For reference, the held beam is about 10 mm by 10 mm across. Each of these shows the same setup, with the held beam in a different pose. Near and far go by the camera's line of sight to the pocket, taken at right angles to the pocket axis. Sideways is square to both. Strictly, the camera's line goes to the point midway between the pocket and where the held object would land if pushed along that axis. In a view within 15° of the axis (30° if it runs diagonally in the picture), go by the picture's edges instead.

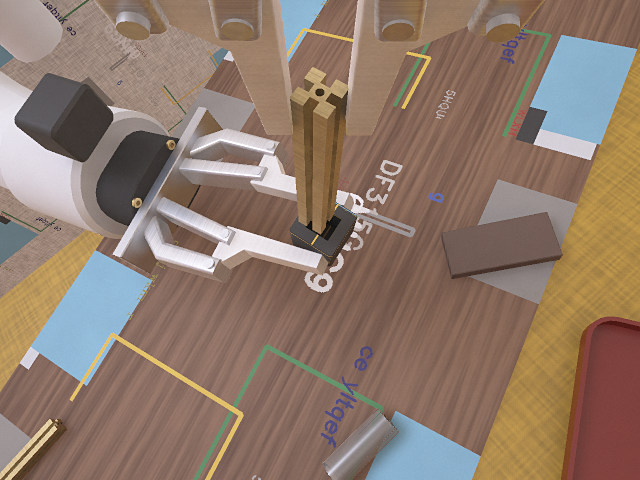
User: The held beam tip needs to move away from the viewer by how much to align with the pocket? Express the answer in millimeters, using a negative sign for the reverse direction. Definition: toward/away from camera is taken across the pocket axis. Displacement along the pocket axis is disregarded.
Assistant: 1

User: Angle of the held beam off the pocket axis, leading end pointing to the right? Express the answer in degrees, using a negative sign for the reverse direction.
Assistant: 0

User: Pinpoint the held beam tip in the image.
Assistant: (316, 217)

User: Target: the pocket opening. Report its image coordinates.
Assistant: (323, 223)

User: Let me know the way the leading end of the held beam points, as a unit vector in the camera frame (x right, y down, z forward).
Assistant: [-0.02, 0.31, 0.95]

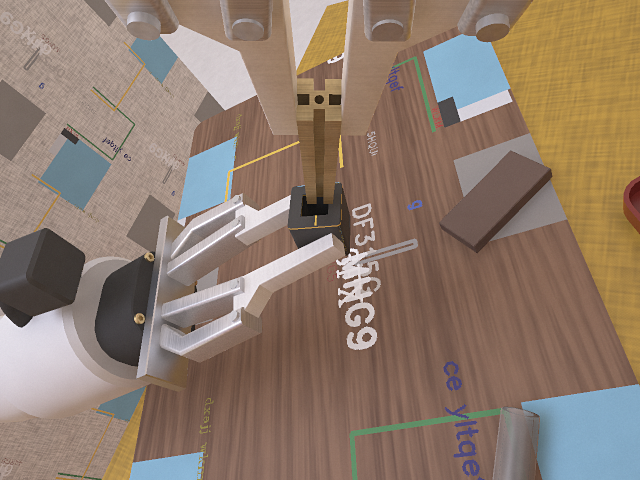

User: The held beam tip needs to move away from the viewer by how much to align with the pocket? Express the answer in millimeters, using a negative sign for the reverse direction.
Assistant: -3

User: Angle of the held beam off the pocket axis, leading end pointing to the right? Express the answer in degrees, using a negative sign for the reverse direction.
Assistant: -4

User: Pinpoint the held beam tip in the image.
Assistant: (320, 191)

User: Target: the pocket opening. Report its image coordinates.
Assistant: (314, 204)

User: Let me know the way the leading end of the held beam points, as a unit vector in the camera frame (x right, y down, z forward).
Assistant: [0.00, 0.16, 0.99]

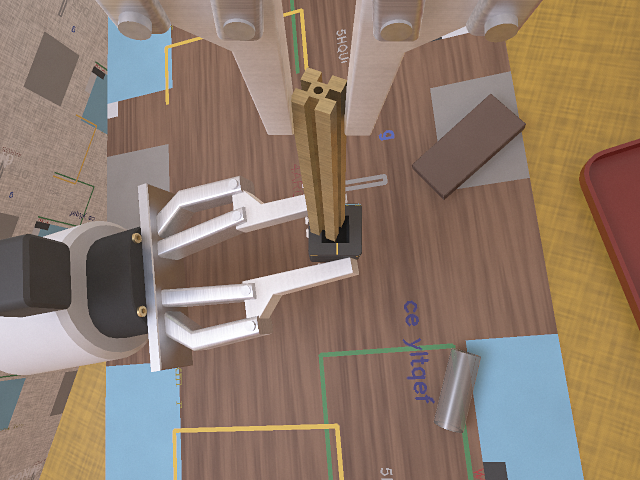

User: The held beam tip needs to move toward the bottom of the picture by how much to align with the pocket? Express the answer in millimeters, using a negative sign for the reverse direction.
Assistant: 1

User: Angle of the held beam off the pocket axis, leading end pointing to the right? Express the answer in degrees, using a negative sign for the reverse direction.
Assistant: 2

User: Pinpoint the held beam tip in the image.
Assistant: (327, 225)

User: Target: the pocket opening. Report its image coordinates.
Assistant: (335, 229)

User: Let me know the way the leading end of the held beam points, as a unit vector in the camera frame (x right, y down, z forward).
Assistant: [0.04, 0.36, 0.93]

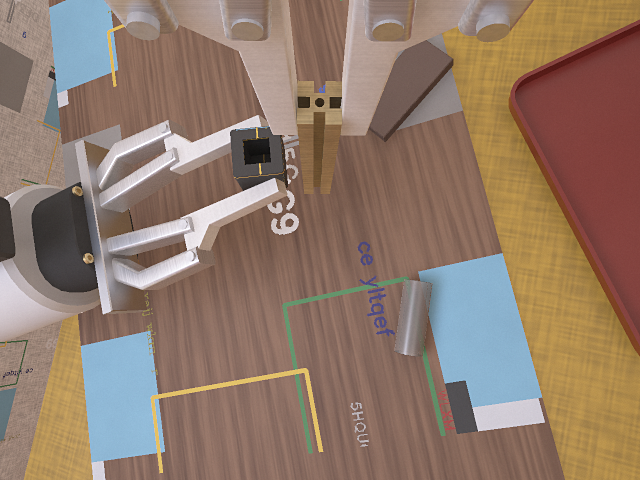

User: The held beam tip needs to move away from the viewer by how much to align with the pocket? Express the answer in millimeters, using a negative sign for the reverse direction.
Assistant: 21

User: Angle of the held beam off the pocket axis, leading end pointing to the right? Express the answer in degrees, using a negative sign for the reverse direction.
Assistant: 0

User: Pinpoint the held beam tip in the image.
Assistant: (317, 181)

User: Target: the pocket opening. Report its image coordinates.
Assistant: (256, 150)

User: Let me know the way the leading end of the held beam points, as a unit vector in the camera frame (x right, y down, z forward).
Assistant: [-0.01, 0.10, 1.00]

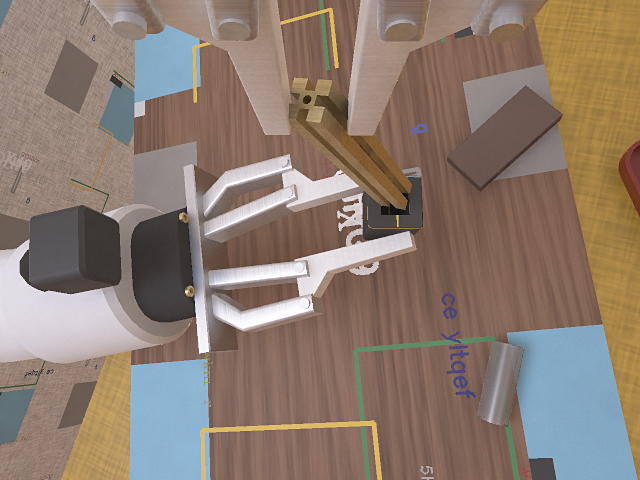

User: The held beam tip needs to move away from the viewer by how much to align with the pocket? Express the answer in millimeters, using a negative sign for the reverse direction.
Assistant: -1

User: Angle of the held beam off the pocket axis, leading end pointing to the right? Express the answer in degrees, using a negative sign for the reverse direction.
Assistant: 21

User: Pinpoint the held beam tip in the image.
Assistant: (396, 194)

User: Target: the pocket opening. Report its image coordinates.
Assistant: (395, 201)

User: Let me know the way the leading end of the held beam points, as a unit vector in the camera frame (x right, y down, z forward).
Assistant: [0.40, 0.19, 0.90]

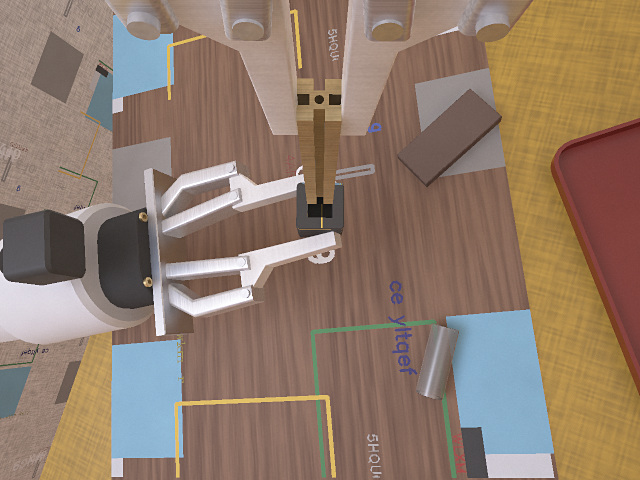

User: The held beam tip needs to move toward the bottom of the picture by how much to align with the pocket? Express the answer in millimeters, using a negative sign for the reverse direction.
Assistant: 0

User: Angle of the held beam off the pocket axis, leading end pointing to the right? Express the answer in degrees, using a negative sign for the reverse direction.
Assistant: 0

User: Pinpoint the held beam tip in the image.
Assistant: (320, 191)

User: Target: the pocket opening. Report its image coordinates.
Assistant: (320, 205)

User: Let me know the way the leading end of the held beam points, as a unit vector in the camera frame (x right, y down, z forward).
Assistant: [0.00, 0.16, 0.99]
